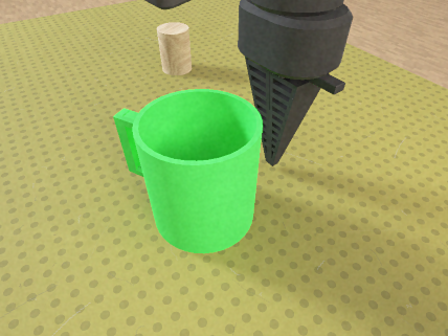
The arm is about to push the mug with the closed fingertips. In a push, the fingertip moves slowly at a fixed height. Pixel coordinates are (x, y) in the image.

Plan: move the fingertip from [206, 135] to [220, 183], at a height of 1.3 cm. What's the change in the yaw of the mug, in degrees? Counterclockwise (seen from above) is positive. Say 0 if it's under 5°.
-39
